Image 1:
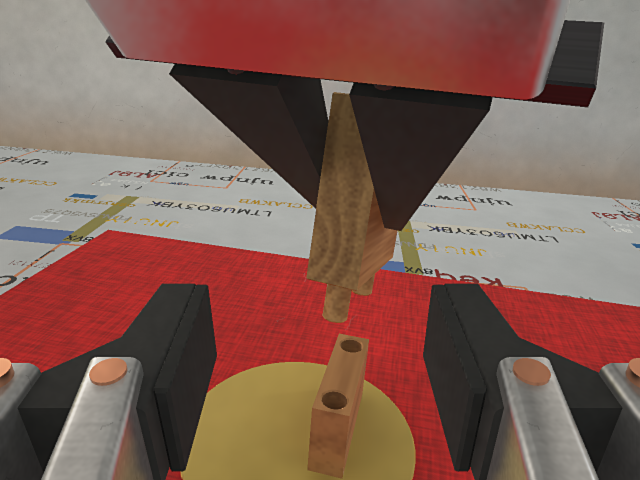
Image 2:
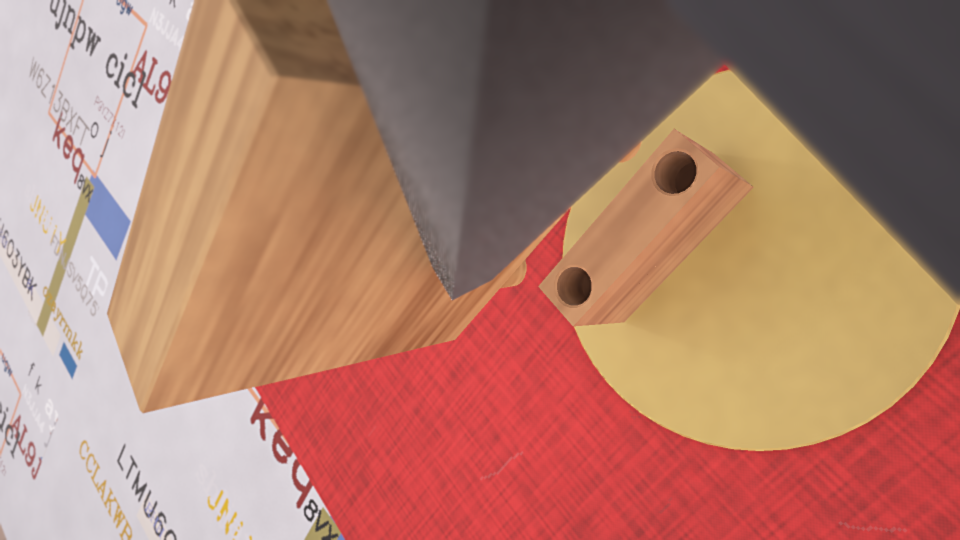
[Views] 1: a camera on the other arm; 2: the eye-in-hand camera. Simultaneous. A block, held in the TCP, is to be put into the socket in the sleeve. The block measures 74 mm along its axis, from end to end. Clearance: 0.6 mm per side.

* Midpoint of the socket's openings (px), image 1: (343, 369)
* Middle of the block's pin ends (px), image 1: (349, 304)
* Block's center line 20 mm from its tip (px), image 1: (357, 254)
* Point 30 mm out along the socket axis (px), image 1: (350, 307)
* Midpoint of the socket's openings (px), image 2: (621, 231)
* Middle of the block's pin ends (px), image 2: (563, 207)
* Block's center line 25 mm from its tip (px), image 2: (471, 212)
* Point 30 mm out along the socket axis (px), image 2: (560, 219)
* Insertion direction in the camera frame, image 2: [0.58, 0.03, 0.81]
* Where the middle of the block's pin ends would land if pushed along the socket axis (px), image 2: (629, 223)
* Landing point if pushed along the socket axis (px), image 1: (342, 374)
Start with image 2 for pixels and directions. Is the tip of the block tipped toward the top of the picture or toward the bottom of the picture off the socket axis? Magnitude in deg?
10 degrees up
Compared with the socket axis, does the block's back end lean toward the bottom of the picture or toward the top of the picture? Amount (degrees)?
10 degrees down
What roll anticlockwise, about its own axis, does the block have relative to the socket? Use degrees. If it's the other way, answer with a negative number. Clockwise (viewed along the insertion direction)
-7
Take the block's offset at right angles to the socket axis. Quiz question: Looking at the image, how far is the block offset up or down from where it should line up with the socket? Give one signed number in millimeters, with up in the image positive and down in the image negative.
+2.4 mm
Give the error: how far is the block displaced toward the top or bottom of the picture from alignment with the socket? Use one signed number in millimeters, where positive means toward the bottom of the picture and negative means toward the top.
-2.4 mm
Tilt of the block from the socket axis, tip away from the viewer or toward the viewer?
Toward
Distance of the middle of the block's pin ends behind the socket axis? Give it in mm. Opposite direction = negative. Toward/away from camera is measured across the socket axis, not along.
-1.5
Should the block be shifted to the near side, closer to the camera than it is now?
No
